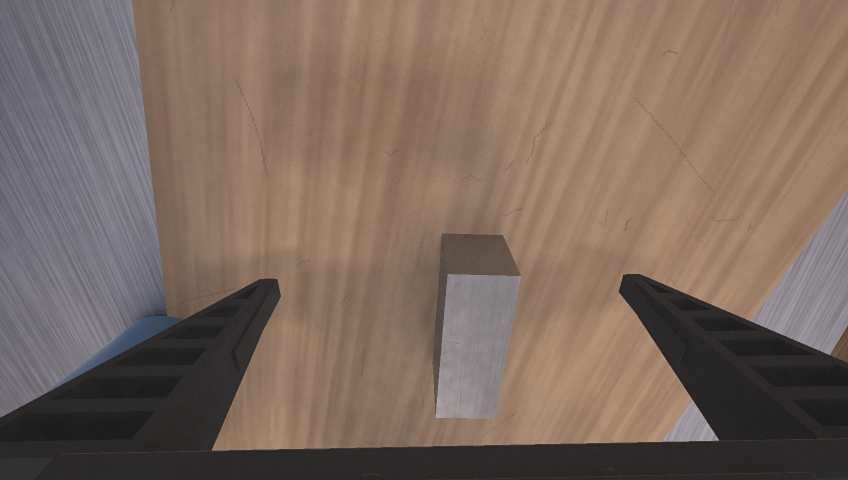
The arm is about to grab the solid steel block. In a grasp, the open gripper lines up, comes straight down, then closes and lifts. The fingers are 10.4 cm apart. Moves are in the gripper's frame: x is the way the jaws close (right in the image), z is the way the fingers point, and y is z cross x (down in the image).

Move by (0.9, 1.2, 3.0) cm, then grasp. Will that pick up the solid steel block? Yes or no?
Yes

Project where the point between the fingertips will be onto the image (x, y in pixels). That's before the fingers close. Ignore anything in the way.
(466, 267)

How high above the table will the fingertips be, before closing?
0.7 cm

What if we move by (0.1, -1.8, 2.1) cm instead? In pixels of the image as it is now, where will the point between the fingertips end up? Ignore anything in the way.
(449, 204)

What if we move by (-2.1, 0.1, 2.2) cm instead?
(387, 253)

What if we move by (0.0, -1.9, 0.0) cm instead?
(454, 229)

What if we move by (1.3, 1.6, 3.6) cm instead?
(473, 269)
